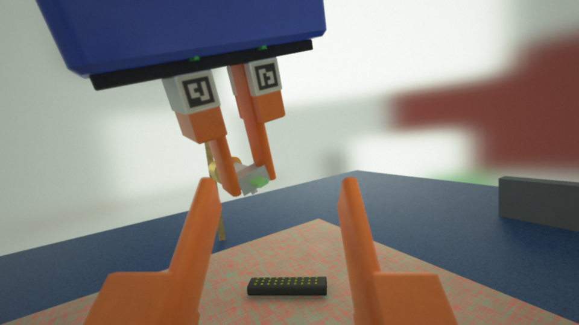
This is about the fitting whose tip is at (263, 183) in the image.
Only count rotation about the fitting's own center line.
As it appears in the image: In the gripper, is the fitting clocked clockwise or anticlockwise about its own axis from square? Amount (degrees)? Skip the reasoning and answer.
7° anticlockwise

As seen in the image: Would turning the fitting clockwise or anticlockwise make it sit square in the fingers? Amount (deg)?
7° clockwise
